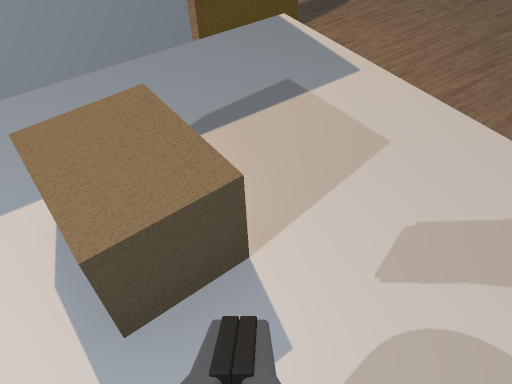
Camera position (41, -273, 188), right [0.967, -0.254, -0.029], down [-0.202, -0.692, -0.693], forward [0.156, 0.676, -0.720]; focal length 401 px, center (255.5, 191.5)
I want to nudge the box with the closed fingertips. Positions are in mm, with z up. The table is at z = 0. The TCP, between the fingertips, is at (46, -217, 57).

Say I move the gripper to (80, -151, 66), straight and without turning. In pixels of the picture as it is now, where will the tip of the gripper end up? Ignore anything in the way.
(280, 173)

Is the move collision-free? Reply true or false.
true

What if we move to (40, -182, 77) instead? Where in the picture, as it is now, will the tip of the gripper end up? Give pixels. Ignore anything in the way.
(197, 230)
